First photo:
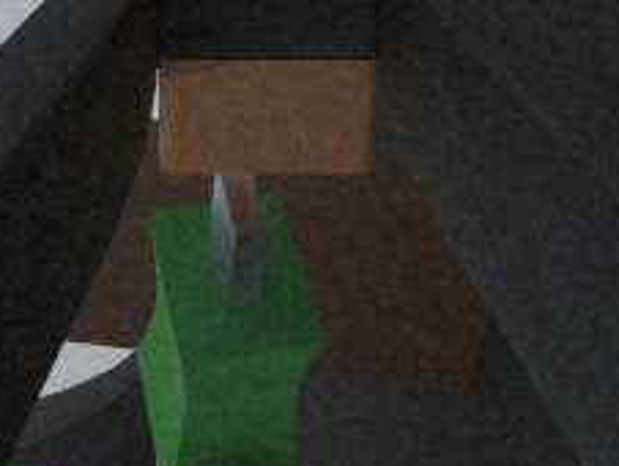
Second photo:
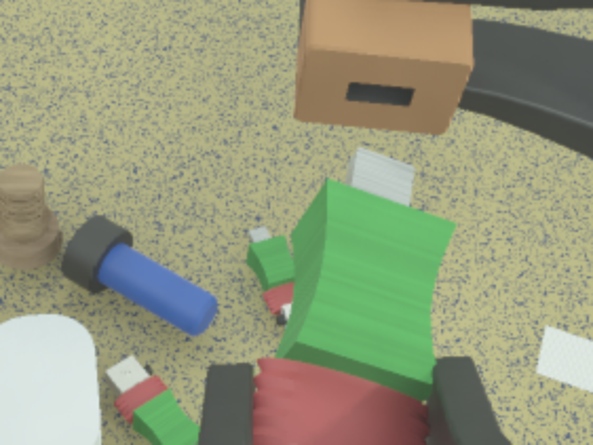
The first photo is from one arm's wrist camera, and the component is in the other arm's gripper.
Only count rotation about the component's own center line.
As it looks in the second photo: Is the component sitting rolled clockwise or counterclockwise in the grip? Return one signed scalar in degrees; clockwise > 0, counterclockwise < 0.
20

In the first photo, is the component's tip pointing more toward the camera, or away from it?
toward

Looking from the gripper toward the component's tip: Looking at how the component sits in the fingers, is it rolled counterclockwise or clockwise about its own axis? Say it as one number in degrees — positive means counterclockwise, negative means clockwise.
-20
